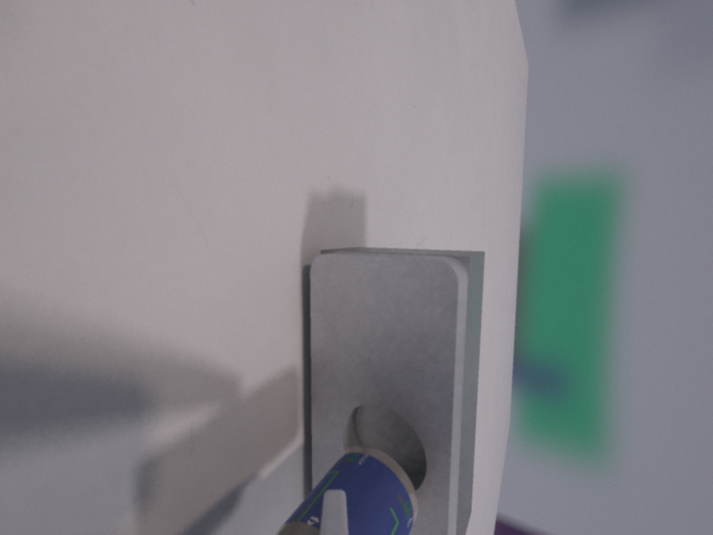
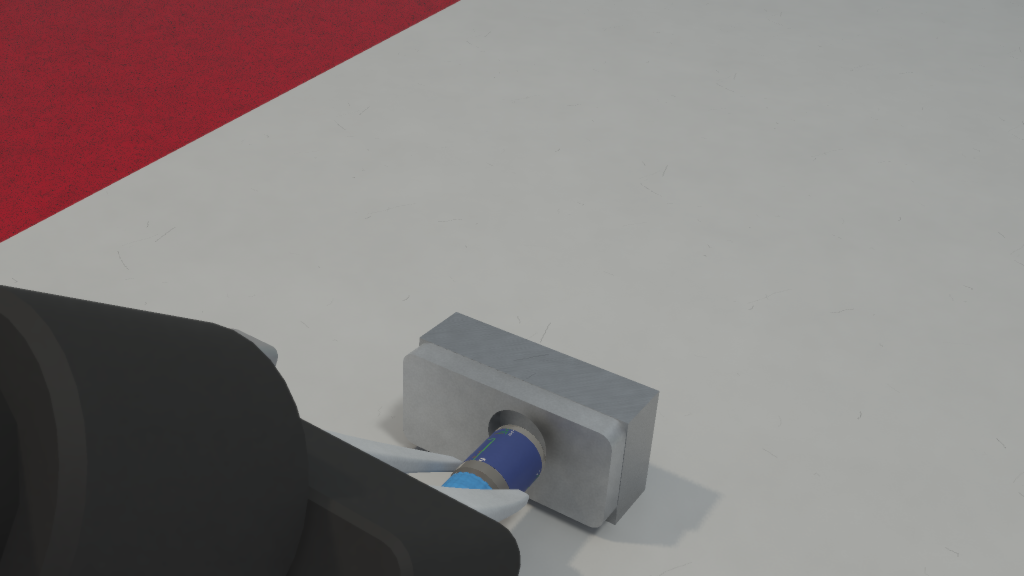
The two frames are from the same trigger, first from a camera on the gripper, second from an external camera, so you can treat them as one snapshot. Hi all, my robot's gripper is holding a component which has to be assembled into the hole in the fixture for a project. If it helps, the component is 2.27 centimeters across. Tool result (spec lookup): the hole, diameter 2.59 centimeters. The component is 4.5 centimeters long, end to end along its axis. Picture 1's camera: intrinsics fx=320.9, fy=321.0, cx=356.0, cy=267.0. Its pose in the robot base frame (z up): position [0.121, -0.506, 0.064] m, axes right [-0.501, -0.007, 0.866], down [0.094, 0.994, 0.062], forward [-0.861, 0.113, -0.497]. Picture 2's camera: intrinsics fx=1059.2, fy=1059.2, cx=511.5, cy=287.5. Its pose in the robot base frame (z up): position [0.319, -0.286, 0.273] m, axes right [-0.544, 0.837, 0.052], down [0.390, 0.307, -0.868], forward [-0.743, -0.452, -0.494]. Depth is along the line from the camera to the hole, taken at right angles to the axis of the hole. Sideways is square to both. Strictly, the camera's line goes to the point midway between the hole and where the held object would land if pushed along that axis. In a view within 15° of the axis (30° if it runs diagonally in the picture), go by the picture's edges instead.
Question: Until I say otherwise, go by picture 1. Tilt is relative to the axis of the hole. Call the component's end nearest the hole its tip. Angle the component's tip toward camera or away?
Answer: away
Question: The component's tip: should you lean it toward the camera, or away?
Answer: away
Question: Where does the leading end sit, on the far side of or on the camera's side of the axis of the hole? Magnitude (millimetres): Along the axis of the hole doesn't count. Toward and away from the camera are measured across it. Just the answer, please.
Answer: far side, 3.8 mm
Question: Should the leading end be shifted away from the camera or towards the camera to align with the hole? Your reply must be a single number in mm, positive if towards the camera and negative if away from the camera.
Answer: 3.8
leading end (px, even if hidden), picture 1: (378, 482)
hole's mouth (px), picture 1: (381, 449)
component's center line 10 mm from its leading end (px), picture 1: (360, 512)
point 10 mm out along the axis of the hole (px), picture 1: (364, 473)
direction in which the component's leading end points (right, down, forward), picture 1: [0.50, -0.13, 0.85]
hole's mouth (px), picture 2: (516, 440)
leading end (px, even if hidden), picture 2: (521, 448)
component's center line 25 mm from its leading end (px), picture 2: (485, 486)
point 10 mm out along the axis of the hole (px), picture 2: (501, 454)
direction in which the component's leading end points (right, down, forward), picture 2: [0.51, -0.40, 0.76]
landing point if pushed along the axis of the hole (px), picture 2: (529, 441)
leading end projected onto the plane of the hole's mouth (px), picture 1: (387, 469)
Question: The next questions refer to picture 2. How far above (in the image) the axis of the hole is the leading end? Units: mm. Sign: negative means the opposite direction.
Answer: -3.4
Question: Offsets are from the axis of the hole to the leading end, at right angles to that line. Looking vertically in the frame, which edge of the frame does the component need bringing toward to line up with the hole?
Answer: The top edge
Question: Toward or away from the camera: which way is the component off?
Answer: Toward the camera
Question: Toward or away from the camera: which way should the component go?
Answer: Away from the camera
